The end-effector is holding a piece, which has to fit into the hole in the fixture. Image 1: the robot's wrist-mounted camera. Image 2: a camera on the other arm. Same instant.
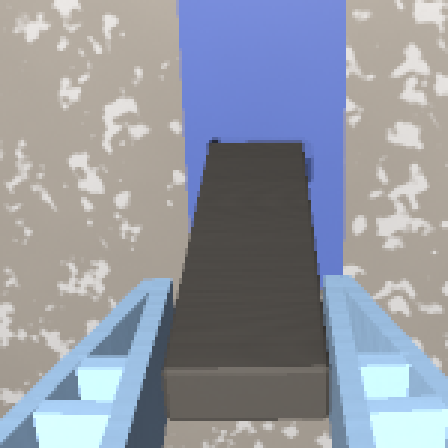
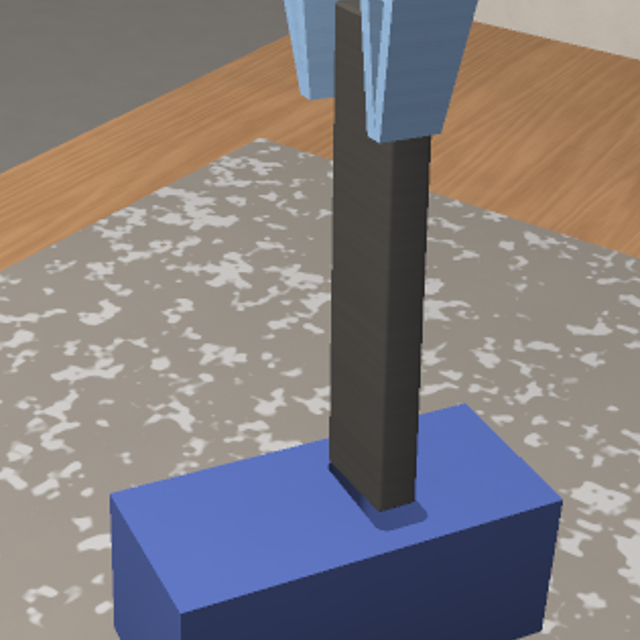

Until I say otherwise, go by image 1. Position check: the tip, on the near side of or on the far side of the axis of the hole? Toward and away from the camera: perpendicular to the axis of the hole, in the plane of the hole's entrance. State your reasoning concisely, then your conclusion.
Image 1: tip at (256, 159), hole at (259, 162)
Image 2: tip at (370, 481), hole at (376, 490)
Let g be the gap along the axis, d the offset away from image 1's camera, and s the offset to the right in image 1
s ≈ -1.0 mm
In image 1 it looks -0.5 mm out along the axis: 0.34 g + 0.94 d + 0.01 s = -0.5
In image 2 it looks 1.6 mm out along the axis: 0.8 g + 0.15 d + 0.58 s = 1.6
Solving: g = 3.0 mm, d = -1.6 mm
Final answer: Near side
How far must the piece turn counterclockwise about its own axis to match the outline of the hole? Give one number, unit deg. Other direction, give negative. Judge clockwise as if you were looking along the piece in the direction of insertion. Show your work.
Across its tip, its midline runs from (212, 159) to (300, 158)
Matched to the hole, that would run from (212, 159) to (300, 158)
So it's rolled about 0°
Final answer: 0
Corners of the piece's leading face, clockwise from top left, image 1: (211, 145), (300, 143), (300, 172), (212, 174)
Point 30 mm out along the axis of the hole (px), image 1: (245, 210)
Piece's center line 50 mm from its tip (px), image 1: (252, 251)
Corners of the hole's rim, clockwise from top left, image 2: (323, 463), (372, 450), (432, 518), (380, 533)
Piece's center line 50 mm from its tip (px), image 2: (377, 251)
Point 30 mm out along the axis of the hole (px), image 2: (386, 364)
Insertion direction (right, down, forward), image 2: [-0.06, 0.86, 0.50]
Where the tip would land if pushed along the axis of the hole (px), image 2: (370, 493)
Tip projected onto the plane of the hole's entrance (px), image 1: (257, 154)
